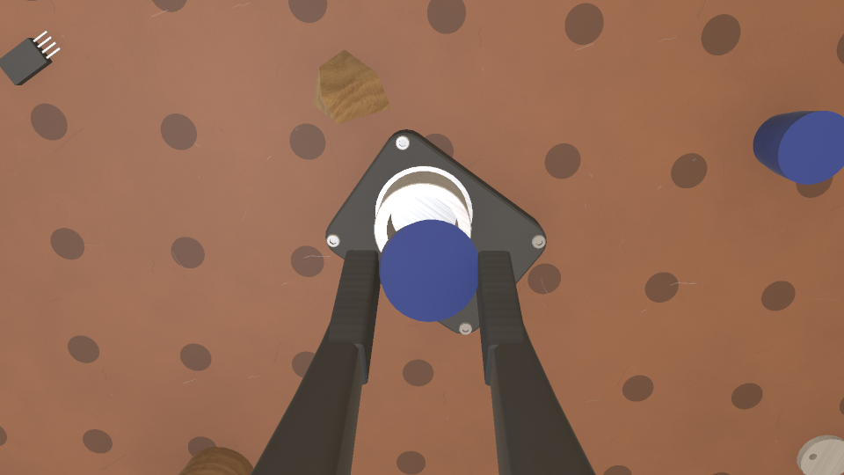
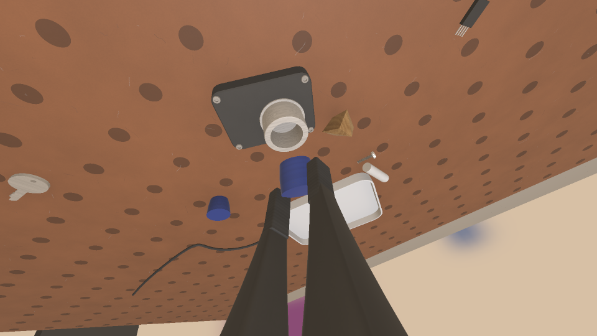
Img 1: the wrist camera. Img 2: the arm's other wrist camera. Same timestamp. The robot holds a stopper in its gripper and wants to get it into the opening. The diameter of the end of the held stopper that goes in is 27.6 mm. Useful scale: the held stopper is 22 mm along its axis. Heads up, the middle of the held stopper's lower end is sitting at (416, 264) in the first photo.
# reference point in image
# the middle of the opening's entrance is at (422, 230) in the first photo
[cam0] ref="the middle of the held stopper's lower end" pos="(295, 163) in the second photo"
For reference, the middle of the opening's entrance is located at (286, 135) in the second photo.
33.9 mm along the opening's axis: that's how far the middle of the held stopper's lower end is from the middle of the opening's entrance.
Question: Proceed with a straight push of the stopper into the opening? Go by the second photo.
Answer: Not yet. Tilt the stopper's rear end 21° closer to the camera, pivoting on its leading end. Shift the stopper 0.7 mm left and 1.3 mm farther from the camera. Then slide it straight in.
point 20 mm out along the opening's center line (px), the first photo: (421, 248)
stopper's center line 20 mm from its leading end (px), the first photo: (429, 270)
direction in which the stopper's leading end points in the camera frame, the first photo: [-0.21, -0.03, 0.98]
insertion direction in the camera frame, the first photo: [0.01, -0.31, 0.95]
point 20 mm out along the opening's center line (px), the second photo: (291, 151)
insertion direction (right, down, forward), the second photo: [-0.20, -0.73, 0.65]
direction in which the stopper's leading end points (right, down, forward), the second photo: [-0.22, -0.91, 0.35]
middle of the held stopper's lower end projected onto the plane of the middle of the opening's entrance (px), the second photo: (287, 134)
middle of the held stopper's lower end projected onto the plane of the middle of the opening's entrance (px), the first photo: (419, 232)
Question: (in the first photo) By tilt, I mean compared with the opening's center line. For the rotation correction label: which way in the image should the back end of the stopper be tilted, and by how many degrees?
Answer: Left, 12°
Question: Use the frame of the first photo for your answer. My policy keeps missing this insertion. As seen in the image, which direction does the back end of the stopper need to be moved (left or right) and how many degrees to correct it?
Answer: Left, 12 degrees
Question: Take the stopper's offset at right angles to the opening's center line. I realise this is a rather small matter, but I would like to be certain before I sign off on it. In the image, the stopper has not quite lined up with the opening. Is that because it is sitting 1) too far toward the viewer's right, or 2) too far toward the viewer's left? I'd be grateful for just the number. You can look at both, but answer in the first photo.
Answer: 2
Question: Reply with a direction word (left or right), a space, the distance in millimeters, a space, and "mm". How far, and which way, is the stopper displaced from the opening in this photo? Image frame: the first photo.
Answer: left 1.3 mm
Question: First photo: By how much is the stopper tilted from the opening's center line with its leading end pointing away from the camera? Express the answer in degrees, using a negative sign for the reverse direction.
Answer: +17
